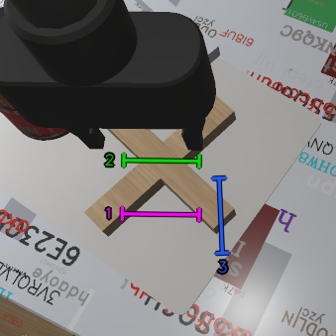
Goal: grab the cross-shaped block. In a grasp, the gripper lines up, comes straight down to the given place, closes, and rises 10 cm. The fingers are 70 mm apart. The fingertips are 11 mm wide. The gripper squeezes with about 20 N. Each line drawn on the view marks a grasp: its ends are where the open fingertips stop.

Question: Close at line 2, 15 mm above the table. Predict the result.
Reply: It's held firmly, and lifts cleanly.
